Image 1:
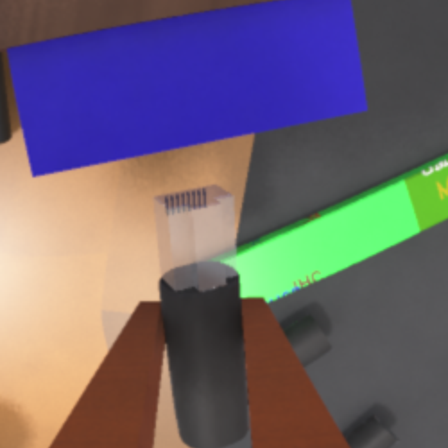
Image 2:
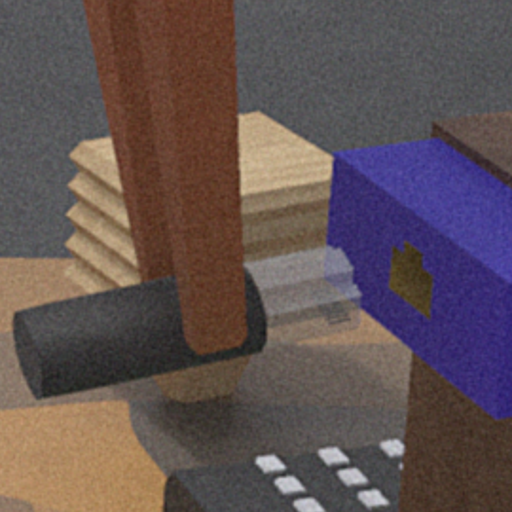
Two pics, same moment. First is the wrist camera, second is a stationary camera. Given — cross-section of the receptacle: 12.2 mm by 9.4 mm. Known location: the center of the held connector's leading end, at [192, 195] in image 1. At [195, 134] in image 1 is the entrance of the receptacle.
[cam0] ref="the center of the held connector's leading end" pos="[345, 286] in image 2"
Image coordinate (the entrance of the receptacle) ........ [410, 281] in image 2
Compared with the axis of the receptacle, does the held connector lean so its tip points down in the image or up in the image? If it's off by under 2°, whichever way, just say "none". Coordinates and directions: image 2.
up
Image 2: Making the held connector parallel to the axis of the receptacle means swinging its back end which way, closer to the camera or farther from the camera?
closer
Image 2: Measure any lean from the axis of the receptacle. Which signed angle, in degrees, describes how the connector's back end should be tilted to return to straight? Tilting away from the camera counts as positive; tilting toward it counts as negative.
-9°
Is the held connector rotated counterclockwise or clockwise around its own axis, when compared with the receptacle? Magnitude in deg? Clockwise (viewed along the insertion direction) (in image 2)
16° clockwise
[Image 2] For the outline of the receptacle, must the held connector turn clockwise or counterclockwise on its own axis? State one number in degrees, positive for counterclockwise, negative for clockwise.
16
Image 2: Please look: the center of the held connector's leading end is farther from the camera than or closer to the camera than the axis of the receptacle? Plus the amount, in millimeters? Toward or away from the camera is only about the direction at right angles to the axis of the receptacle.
2.1 mm farther
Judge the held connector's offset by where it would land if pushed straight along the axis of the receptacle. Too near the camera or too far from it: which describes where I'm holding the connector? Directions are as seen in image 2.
Too far from it.
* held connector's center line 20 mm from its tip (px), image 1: [201, 301]
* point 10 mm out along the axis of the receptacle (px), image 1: [206, 194]
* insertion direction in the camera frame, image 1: [-0.16, -0.98, -0.14]
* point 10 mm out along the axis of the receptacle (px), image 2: [351, 290]
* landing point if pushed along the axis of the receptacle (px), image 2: [403, 278]
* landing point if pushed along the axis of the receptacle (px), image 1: [181, 137]
